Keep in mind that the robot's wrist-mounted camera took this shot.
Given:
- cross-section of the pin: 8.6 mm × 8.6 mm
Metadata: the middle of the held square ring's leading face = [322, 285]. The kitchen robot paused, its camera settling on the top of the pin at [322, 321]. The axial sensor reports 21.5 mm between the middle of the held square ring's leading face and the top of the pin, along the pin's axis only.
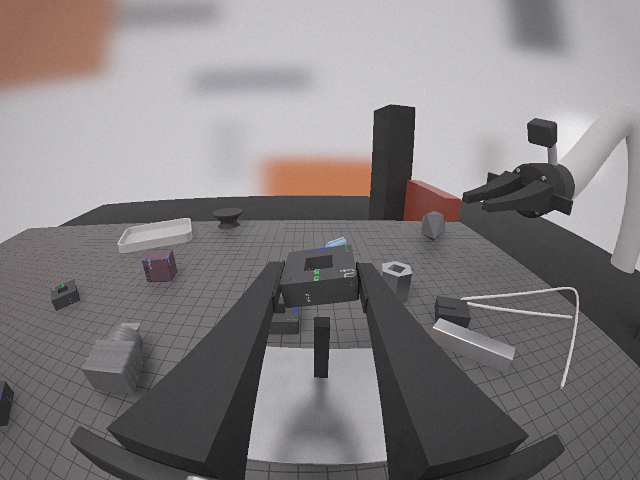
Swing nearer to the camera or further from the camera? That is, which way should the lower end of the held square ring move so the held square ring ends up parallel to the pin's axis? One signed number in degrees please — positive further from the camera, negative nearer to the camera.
-1
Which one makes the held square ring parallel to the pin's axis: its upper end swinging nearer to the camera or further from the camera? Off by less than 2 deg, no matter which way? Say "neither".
neither
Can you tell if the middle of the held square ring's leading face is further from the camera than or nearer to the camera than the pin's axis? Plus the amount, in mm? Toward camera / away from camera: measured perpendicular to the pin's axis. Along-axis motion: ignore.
further, 2.9 mm
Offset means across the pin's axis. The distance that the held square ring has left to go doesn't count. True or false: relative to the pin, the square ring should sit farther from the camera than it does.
False
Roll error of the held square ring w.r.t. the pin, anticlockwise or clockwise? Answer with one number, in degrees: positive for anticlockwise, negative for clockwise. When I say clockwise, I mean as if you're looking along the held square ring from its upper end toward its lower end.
-1
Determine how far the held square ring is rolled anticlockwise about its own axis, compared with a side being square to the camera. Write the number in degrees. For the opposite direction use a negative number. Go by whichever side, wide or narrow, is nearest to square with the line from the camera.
-7
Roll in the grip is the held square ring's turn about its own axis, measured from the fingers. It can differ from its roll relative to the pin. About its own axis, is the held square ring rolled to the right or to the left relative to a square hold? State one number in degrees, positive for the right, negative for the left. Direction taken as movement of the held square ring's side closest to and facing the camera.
-1
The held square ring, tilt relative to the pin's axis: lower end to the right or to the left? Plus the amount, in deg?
right, 10 deg
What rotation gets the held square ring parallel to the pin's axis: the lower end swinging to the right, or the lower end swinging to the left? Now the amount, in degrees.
left, 10 deg
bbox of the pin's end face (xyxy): [313, 316, 330, 327]
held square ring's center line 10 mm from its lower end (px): [319, 267]
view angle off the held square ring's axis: 59 deg
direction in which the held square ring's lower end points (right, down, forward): [0.16, 0.92, 0.37]
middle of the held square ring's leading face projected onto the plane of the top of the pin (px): [322, 318]
